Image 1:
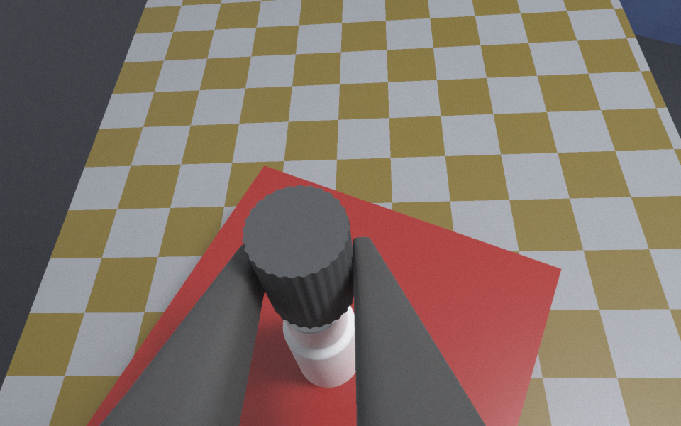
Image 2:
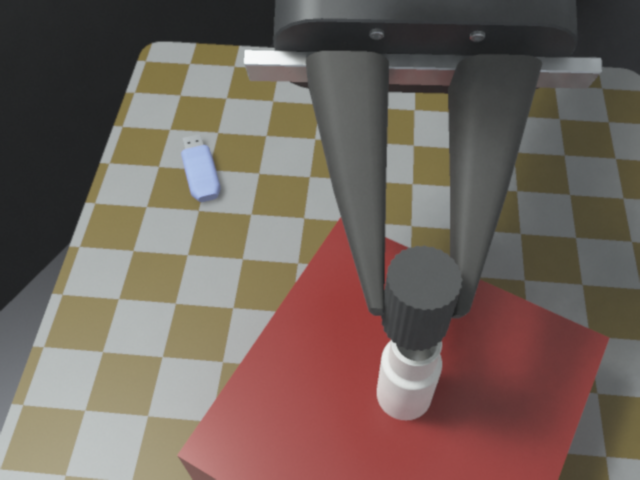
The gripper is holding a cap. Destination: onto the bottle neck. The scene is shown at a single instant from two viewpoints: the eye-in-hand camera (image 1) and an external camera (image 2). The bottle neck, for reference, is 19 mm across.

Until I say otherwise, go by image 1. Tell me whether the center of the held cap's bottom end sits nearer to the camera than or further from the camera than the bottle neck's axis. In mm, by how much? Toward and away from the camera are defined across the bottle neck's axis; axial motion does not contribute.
2.0 mm nearer
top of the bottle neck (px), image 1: (312, 302)
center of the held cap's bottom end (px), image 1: (312, 285)
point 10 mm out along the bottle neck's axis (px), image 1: (307, 288)
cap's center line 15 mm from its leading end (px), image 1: (304, 260)
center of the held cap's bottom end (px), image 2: (414, 320)
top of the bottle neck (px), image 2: (416, 342)
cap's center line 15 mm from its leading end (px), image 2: (419, 299)
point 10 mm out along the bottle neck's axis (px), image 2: (419, 329)
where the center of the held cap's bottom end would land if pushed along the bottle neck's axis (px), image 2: (410, 338)
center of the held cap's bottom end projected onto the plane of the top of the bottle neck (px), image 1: (318, 306)
